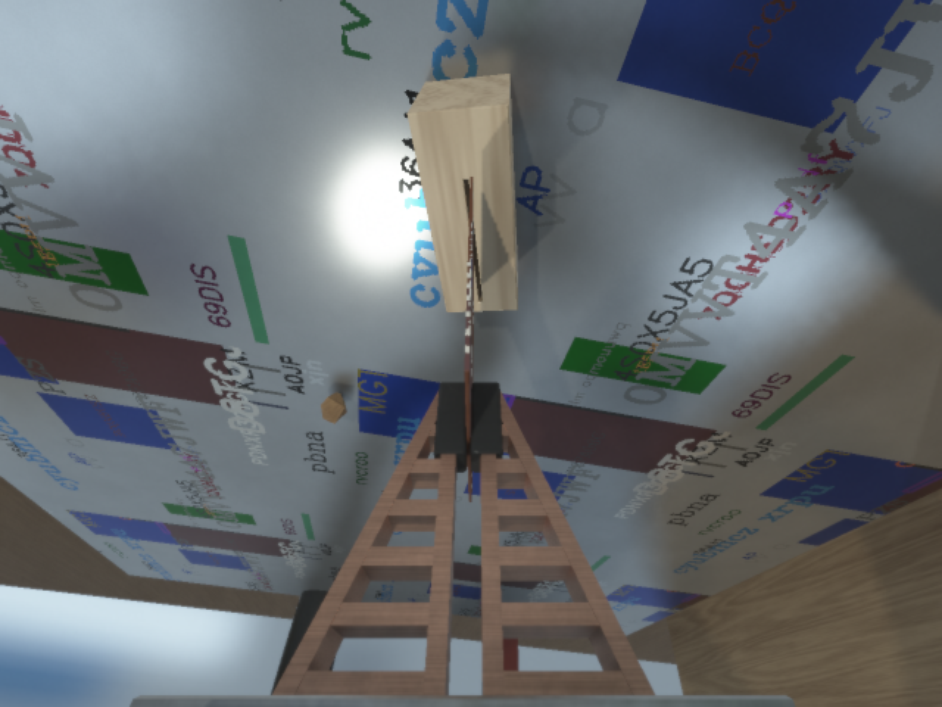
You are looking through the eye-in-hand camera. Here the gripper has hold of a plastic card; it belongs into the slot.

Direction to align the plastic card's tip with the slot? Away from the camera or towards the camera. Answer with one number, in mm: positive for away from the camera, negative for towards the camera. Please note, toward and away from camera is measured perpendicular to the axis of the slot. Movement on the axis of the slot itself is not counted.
4.9
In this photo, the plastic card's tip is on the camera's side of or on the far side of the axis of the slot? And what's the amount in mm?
4.9 mm to the camera's side
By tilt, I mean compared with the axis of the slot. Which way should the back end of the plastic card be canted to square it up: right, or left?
It should be canted left.
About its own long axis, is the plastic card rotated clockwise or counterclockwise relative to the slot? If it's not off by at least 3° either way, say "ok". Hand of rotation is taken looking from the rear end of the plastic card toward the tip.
clockwise
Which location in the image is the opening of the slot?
(474, 248)
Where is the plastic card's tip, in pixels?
(472, 248)
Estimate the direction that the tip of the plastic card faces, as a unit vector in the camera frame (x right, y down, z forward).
[0.00, -0.70, 0.71]
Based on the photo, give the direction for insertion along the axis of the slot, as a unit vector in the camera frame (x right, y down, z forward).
[0.06, -0.71, 0.71]
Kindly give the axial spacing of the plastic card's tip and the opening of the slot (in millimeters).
8.3
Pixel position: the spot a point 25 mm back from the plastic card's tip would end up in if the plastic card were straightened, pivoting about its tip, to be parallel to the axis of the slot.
(466, 288)
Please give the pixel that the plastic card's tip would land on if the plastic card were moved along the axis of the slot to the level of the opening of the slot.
(473, 236)
